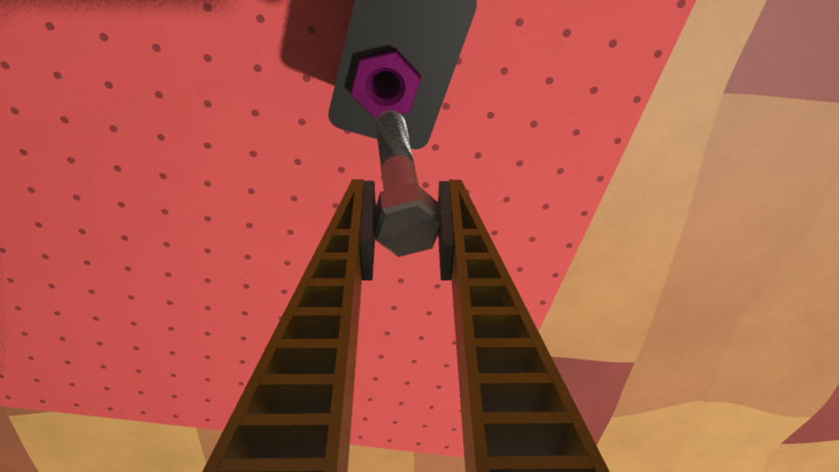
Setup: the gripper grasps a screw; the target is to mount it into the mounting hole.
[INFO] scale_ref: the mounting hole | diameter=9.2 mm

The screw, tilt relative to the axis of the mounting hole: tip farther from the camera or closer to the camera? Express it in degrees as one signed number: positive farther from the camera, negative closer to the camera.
-1

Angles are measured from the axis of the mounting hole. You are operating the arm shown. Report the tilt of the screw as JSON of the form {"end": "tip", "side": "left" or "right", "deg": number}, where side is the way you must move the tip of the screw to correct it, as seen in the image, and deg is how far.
{"end": "tip", "side": "right", "deg": 6}

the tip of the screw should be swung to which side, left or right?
right

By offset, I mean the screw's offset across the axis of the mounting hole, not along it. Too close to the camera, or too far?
Too close.

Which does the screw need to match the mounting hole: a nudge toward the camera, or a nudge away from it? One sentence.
It needs a nudge away from the camera.

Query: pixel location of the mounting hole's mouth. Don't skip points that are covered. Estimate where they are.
[385, 87]

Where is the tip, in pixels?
[390, 123]

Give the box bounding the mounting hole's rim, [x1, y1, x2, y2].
[370, 72, 400, 101]

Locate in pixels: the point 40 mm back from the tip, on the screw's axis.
[404, 209]

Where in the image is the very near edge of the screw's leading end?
[391, 110]

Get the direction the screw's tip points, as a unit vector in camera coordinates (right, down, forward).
[-0.12, -0.60, 0.79]

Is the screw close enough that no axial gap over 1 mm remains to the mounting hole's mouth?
No

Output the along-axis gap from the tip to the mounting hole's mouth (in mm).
30.3 mm

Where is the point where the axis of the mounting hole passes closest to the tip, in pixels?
[382, 128]

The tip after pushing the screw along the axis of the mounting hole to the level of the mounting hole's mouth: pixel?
[392, 82]
